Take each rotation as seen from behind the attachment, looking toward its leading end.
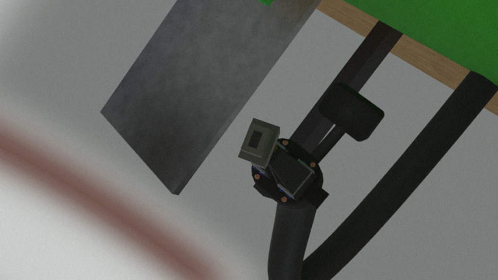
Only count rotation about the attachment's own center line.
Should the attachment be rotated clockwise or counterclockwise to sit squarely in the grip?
counterclockwise
